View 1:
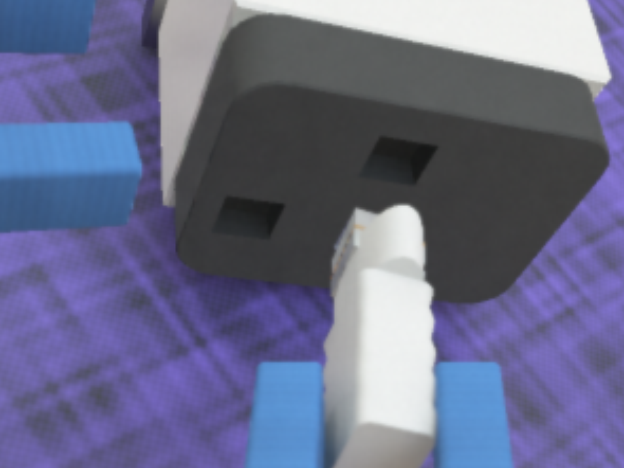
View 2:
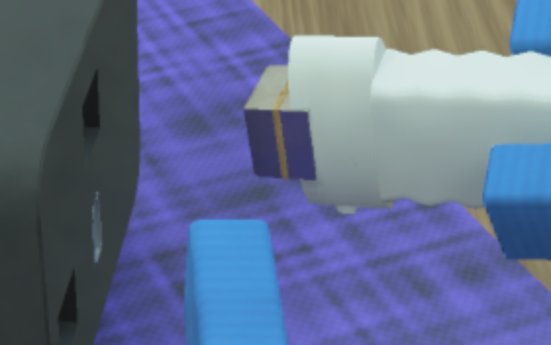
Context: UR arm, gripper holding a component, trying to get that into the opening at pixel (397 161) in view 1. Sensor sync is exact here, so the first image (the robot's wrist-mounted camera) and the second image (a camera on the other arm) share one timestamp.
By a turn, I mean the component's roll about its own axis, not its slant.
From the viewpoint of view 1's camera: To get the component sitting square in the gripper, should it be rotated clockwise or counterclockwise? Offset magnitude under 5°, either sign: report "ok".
counterclockwise
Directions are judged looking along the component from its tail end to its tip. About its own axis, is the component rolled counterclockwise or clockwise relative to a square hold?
clockwise
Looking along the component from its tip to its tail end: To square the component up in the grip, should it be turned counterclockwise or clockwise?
clockwise
